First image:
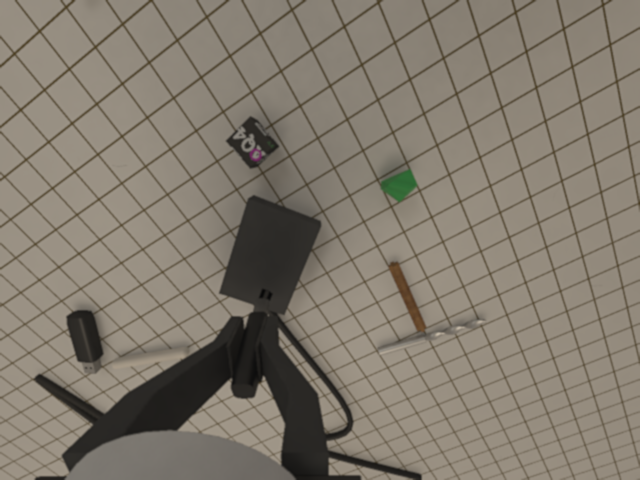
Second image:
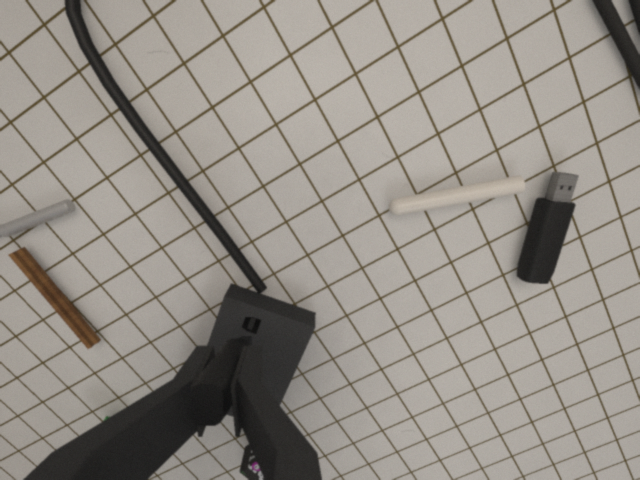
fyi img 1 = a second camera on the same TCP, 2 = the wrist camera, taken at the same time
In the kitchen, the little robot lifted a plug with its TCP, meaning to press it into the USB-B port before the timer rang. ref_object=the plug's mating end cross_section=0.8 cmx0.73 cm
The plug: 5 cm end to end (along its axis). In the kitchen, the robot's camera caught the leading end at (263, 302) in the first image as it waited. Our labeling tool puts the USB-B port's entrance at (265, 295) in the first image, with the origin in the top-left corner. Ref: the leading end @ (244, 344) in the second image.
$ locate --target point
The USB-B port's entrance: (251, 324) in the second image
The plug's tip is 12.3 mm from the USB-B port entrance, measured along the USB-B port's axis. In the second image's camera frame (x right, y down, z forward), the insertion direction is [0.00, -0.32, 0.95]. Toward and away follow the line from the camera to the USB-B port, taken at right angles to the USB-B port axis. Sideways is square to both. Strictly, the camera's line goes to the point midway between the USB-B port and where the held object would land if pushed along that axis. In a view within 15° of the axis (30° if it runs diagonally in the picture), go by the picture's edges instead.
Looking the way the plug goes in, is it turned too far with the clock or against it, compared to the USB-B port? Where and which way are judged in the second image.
Against it

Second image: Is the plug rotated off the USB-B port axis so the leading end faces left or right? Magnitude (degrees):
Right, 5°

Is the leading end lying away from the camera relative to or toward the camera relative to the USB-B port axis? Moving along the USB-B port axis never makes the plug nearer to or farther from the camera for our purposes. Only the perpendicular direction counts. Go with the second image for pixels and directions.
Away

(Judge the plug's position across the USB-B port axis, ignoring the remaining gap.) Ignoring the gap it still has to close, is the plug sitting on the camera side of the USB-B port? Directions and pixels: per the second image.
No

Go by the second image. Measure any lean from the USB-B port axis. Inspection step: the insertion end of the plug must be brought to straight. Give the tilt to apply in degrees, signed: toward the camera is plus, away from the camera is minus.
15°

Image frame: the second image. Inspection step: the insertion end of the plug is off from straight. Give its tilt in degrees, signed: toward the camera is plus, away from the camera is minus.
-15°

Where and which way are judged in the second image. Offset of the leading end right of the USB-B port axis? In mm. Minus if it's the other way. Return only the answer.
0

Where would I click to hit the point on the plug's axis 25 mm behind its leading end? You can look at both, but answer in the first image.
(254, 339)

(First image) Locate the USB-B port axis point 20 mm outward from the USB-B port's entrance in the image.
(258, 314)

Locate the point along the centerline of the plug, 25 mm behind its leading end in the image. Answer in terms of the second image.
(229, 369)

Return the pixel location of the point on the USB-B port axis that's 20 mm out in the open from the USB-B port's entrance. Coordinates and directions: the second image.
(242, 351)

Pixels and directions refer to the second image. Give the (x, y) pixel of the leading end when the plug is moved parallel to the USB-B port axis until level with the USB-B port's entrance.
(249, 329)

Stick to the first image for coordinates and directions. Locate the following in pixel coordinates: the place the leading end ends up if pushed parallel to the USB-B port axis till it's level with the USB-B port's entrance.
(267, 292)

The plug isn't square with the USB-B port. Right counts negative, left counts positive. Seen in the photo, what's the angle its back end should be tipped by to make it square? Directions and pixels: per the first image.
6°
